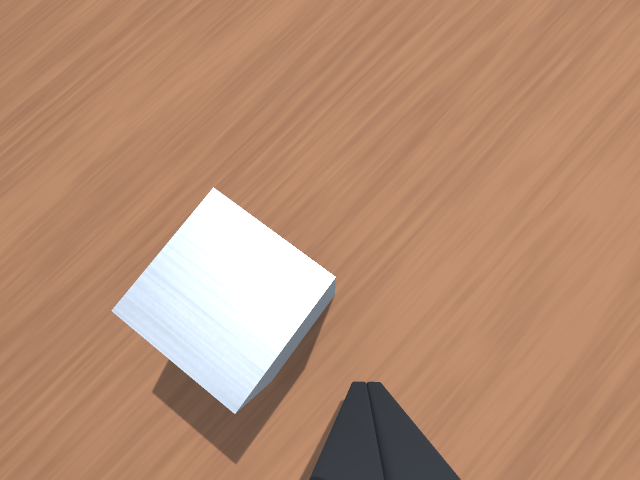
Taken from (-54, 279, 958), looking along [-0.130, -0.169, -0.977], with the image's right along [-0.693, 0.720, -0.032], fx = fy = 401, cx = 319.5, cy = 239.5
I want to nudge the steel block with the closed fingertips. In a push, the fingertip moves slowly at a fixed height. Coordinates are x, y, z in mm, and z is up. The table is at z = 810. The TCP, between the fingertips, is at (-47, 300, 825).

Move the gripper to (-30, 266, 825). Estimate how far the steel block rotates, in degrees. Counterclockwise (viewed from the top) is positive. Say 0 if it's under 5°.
-26

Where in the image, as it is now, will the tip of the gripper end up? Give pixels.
(254, 352)

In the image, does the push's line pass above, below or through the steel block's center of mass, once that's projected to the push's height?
Below it
